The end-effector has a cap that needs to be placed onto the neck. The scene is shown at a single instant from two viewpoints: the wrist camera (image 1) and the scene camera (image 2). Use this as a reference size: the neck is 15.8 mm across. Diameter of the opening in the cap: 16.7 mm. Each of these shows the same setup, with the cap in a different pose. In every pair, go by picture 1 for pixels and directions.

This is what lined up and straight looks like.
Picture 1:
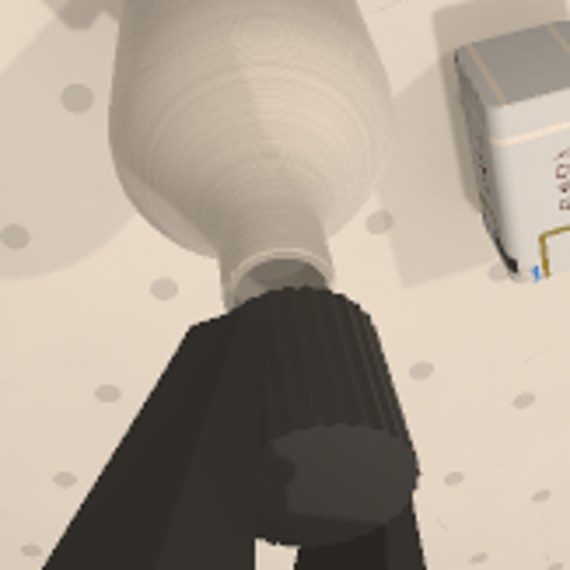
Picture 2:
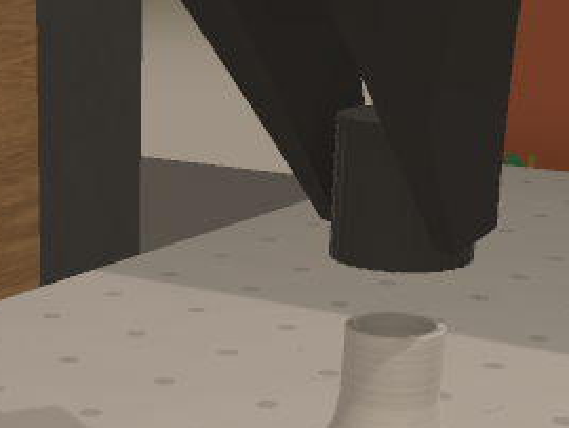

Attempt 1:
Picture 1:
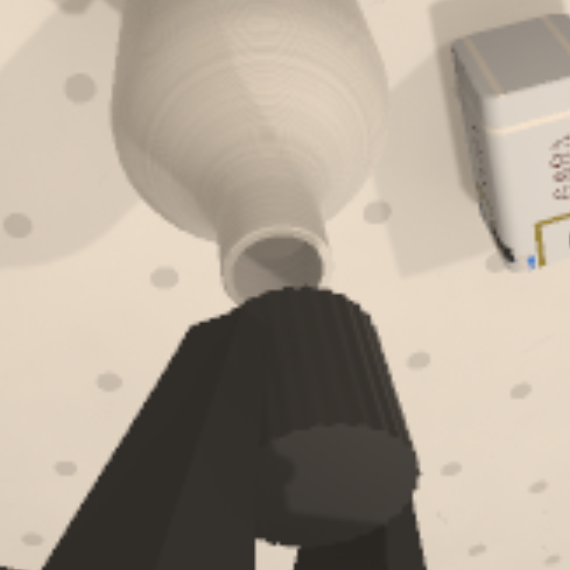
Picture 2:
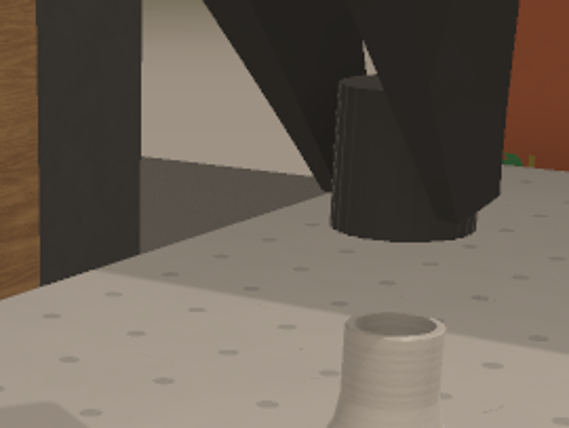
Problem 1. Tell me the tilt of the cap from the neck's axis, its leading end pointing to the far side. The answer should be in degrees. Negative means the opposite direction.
0

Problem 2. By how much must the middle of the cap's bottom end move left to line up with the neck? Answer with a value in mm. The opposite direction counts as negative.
0

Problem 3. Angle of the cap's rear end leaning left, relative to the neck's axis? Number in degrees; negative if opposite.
0

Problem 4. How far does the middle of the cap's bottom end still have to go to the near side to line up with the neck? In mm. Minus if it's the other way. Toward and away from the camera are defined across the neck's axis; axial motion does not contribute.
0

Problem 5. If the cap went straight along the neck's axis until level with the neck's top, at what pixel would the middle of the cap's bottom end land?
(277, 274)

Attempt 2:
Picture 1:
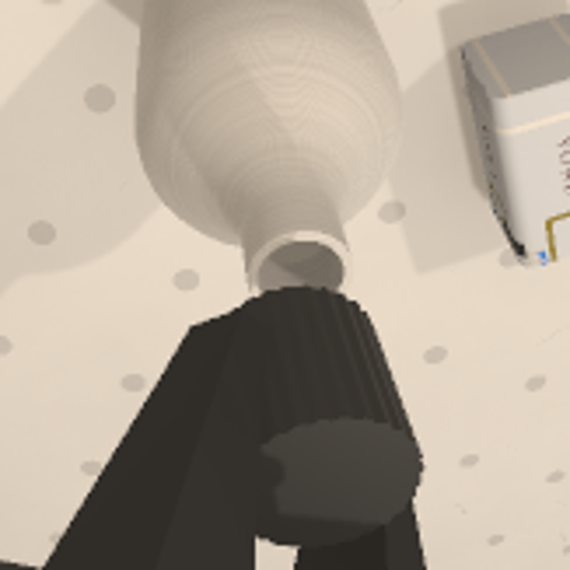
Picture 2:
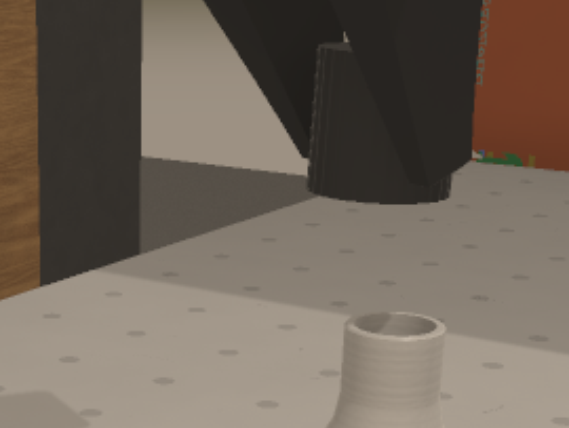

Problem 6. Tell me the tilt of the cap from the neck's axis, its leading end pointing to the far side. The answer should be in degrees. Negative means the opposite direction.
1

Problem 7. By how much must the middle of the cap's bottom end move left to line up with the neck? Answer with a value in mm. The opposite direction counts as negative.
-3

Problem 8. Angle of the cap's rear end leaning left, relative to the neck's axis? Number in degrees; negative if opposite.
-2

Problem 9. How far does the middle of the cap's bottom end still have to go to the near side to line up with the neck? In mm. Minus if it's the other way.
-5

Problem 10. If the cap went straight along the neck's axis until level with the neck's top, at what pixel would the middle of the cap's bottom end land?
(272, 255)

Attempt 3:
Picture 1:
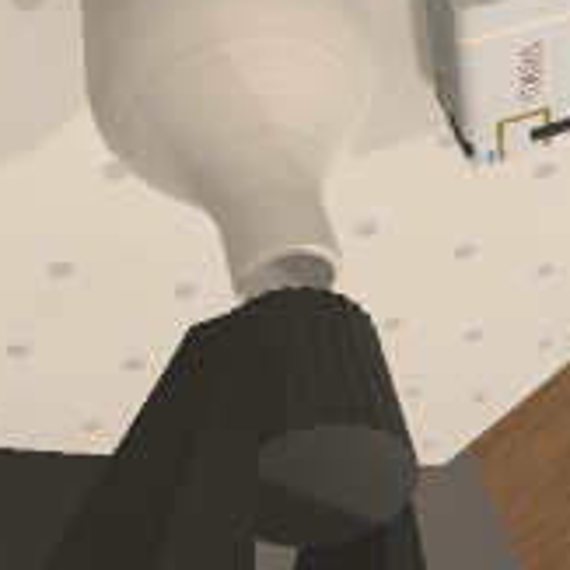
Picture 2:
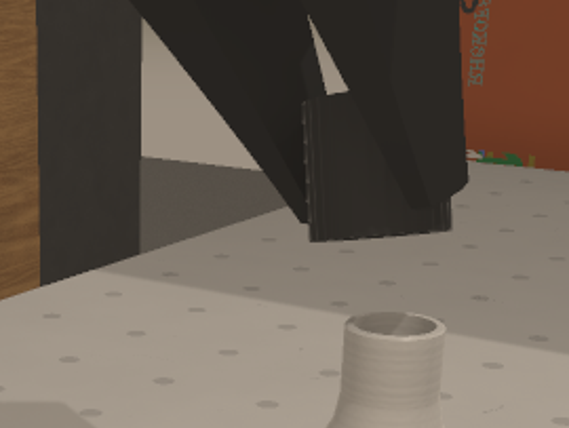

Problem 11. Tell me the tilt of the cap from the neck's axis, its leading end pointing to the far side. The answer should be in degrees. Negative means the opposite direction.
15

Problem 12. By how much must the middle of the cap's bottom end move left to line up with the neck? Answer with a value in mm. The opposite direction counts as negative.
-2

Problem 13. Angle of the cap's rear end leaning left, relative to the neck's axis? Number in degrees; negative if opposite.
3

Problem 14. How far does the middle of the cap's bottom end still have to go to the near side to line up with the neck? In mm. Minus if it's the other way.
-4

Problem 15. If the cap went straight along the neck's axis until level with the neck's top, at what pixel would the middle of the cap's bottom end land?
(268, 270)

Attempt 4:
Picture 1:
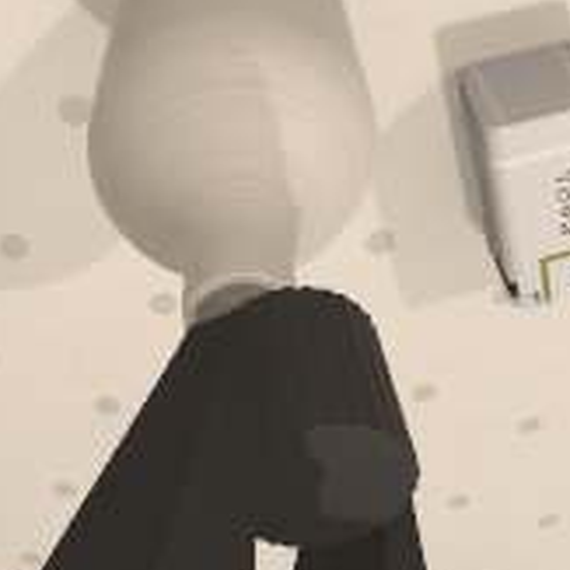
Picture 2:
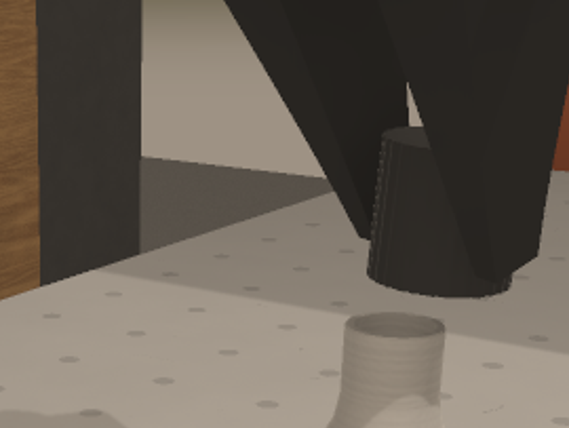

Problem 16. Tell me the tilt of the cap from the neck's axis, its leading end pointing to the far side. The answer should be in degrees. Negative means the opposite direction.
-1

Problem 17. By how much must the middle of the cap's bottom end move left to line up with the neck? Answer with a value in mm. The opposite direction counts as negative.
6

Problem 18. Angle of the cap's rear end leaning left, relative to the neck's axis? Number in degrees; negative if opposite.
-3

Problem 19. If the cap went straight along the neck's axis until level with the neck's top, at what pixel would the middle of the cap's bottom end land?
(287, 314)

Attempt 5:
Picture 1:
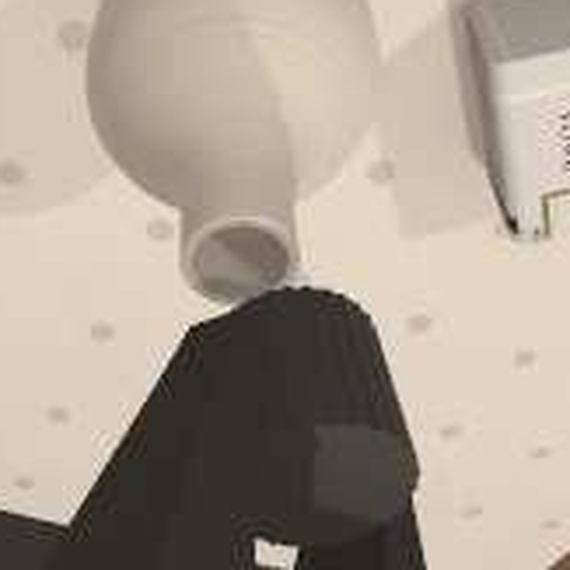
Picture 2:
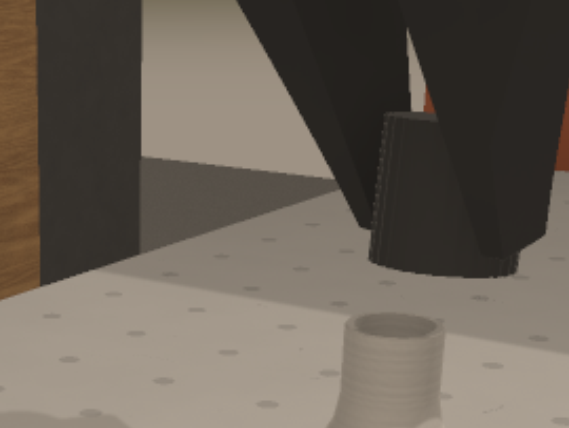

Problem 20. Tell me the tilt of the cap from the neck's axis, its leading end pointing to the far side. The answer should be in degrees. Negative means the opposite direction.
4

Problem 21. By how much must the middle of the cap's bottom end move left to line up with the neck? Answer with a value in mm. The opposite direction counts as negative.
6

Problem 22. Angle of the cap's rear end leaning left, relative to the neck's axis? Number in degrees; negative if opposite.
-3

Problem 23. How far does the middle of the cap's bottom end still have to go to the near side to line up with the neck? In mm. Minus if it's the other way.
6

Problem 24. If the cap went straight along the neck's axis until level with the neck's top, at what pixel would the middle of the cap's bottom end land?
(285, 290)
